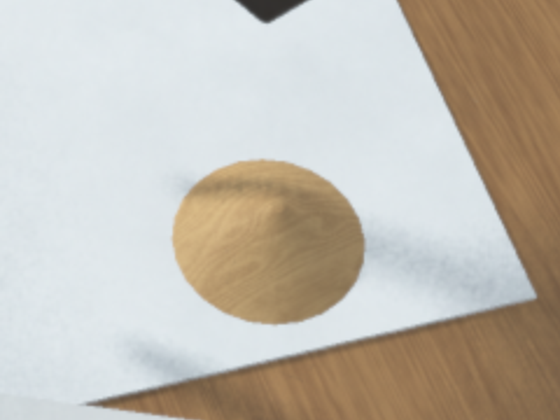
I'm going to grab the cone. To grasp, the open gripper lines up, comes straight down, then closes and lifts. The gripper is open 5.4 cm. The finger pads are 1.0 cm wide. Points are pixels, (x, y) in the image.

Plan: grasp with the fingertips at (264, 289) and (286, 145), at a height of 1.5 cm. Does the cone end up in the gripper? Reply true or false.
false
